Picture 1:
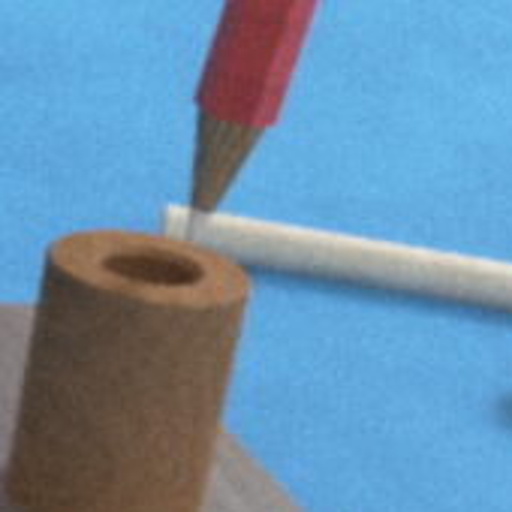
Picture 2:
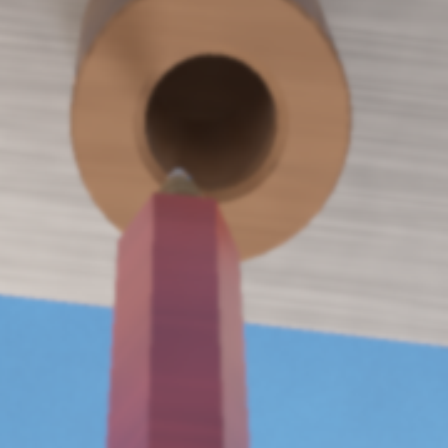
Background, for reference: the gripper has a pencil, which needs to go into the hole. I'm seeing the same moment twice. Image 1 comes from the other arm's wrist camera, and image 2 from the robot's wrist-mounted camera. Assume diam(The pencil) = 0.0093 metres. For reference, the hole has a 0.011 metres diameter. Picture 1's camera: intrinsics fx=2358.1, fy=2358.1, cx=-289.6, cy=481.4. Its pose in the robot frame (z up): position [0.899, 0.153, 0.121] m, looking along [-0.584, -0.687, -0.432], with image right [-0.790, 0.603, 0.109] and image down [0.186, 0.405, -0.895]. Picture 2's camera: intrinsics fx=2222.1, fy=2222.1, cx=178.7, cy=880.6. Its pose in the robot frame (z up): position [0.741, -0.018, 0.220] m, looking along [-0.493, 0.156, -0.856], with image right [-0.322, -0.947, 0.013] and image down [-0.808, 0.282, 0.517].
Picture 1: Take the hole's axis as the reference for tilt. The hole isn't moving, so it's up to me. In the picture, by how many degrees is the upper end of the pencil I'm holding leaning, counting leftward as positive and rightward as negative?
-6°

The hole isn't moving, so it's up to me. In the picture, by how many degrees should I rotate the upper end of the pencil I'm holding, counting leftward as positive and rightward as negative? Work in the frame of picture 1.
6°

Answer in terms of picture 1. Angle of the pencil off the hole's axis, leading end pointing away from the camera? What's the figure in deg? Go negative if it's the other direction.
-3

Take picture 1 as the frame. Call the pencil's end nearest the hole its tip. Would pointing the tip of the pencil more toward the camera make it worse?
Yes

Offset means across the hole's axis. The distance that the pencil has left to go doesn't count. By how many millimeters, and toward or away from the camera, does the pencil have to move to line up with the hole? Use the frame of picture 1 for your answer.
0.7 mm away from the camera.

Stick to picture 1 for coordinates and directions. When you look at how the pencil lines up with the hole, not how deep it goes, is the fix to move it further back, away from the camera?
Yes
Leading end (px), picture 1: (190, 240)
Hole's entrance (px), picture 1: (149, 264)
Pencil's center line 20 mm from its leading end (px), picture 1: (248, 68)
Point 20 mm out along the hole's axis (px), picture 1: (183, 92)
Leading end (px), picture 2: (178, 174)
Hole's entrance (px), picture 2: (211, 125)
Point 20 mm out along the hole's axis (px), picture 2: (218, 186)
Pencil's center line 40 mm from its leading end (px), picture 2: (178, 396)
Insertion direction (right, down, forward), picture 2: [-0.01, -0.52, 0.86]
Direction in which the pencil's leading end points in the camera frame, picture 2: [0.00, -0.62, 0.79]
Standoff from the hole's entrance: 3.8 mm
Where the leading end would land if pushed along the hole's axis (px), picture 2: (178, 163)
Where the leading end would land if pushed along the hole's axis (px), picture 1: (184, 272)

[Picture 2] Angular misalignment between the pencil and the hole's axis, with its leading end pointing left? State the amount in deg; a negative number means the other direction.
-1

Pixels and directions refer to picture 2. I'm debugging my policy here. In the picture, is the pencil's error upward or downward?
Downward

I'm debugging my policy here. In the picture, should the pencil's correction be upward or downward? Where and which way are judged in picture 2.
Upward
